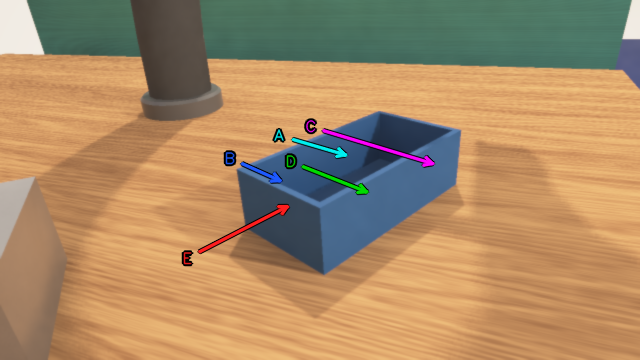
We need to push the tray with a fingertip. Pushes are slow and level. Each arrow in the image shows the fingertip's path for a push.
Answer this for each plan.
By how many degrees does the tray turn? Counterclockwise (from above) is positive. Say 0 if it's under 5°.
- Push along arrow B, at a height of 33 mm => 15
